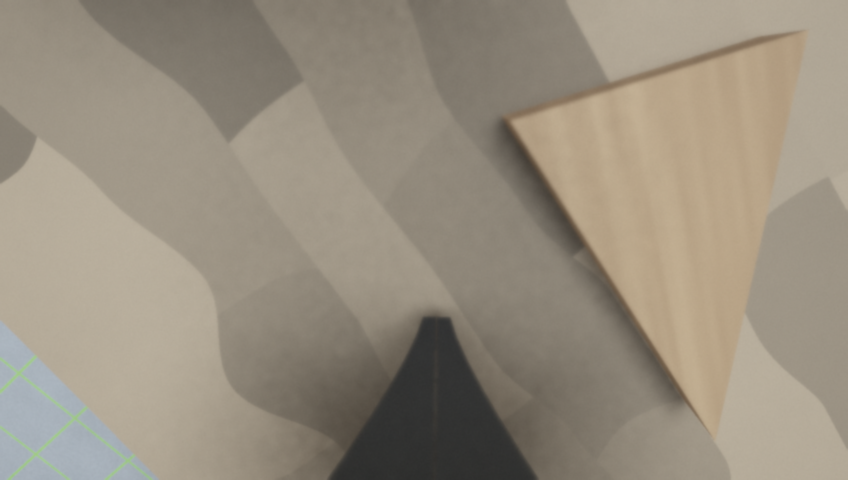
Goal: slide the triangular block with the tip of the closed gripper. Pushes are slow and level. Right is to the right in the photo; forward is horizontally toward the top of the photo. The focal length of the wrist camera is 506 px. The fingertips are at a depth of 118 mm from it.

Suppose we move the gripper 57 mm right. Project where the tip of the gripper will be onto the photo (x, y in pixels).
[683, 327]

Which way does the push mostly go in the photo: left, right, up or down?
right

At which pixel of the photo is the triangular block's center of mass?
[662, 208]

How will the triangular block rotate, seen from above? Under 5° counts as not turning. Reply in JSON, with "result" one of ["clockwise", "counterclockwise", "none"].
{"result": "counterclockwise"}

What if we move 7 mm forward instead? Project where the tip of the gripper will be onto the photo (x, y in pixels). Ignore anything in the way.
[437, 298]

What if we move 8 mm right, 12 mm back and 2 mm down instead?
[469, 369]
